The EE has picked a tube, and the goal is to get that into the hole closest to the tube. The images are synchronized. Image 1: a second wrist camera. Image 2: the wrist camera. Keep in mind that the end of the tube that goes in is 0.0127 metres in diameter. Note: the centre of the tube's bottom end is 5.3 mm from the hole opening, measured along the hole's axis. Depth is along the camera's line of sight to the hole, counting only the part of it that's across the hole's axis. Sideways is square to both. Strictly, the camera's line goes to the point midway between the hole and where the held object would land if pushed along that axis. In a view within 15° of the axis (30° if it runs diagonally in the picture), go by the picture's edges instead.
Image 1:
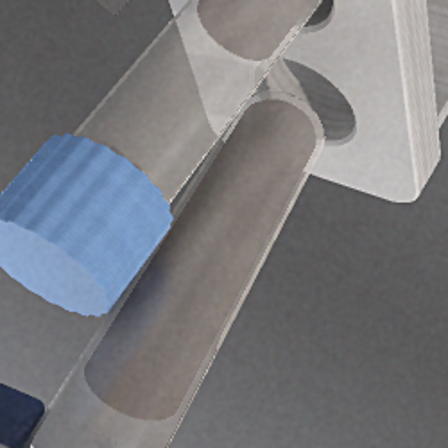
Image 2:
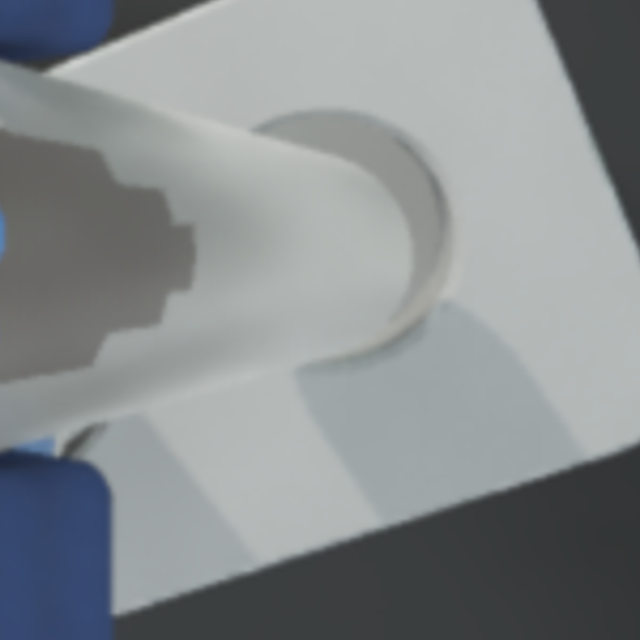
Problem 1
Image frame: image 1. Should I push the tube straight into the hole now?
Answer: No. Tilt the tube's tail end 4° to the left and 15° further from the camera, pivoting on its leading end. Then slide it straight in.
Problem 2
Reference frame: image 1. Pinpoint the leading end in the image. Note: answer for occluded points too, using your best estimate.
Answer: [283, 124]
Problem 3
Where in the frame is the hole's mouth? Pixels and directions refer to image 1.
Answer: [302, 103]
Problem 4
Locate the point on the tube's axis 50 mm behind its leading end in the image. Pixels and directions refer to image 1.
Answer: [117, 412]
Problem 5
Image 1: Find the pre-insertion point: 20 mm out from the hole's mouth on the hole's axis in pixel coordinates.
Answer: [227, 208]
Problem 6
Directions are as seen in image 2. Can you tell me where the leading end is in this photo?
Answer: [306, 256]
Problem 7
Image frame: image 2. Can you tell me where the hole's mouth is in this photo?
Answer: [322, 242]
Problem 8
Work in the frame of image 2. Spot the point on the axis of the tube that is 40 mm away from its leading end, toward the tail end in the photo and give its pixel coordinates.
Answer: [111, 256]
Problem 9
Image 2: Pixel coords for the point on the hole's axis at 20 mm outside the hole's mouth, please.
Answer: [348, 281]
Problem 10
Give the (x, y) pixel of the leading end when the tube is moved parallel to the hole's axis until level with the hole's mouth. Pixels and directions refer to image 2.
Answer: [301, 246]
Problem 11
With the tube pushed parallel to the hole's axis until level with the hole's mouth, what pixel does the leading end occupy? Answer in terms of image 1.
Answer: [302, 97]
